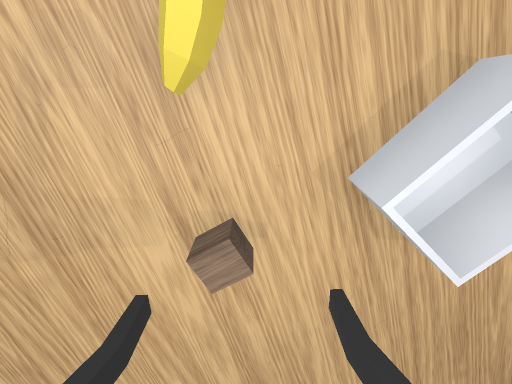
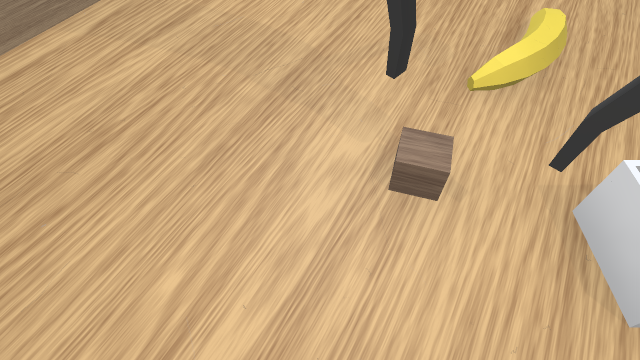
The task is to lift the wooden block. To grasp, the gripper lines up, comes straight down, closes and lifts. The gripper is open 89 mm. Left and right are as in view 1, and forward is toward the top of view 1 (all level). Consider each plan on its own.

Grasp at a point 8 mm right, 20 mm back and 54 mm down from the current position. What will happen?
It slips out as the fingers close.

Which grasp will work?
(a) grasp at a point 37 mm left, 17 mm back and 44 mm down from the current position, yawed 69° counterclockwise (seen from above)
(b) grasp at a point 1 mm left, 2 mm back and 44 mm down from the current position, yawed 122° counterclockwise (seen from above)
(b)

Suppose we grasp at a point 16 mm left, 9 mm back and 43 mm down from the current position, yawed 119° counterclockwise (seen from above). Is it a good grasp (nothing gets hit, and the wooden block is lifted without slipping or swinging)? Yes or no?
Yes

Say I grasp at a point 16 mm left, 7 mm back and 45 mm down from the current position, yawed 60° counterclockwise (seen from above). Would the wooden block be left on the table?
No.

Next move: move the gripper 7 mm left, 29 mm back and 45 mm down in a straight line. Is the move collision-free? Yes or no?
Yes

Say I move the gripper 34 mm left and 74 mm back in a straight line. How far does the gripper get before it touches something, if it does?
All the way

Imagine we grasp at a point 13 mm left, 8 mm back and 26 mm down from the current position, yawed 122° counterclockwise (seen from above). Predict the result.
The fingers miss it, and close on air.

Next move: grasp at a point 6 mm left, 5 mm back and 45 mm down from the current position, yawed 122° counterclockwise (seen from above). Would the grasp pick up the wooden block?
Yes

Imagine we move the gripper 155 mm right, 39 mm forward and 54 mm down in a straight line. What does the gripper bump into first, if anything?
The tray

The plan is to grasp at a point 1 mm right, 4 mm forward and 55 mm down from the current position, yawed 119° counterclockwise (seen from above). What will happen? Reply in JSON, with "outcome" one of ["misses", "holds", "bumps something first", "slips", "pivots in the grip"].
{"outcome": "holds"}
